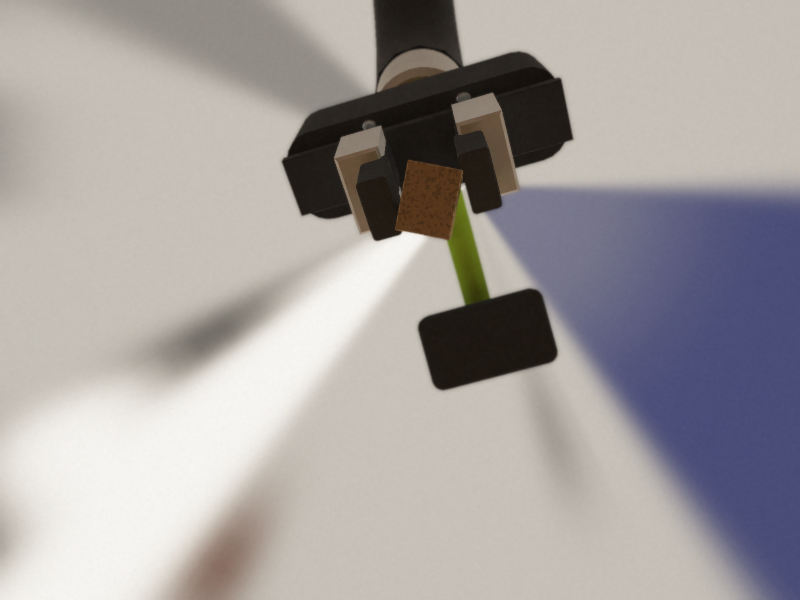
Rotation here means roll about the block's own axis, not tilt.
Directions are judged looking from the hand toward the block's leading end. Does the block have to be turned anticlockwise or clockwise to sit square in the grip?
clockwise
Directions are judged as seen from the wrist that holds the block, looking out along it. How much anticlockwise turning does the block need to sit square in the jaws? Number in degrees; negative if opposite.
-26
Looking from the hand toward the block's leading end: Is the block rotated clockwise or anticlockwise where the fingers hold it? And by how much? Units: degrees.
anticlockwise, 26°
